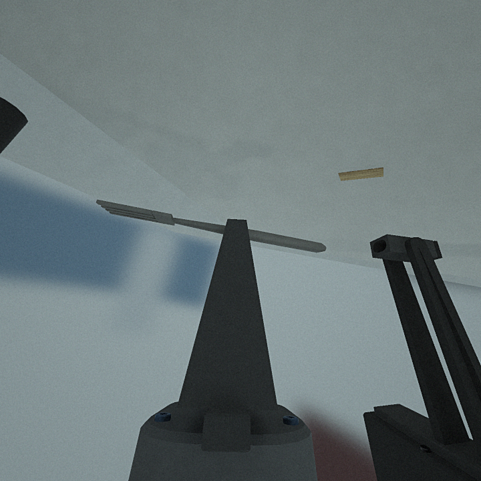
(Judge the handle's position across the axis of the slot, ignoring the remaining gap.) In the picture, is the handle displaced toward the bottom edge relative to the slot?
Yes
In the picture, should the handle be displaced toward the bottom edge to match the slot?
No
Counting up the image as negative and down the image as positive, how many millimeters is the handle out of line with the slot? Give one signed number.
+7 mm
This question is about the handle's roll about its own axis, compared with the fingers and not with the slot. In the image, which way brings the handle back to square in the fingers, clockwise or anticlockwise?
anticlockwise
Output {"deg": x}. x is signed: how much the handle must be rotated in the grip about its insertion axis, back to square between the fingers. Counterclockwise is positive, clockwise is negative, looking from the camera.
{"deg": 22}
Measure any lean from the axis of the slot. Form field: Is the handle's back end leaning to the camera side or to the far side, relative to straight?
The back end leans 7° to the camera side.
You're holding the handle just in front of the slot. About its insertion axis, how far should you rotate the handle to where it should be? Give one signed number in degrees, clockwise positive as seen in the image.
-10°
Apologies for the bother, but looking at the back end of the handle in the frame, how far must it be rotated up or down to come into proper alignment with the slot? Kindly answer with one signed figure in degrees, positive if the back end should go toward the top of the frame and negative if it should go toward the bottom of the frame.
-3°
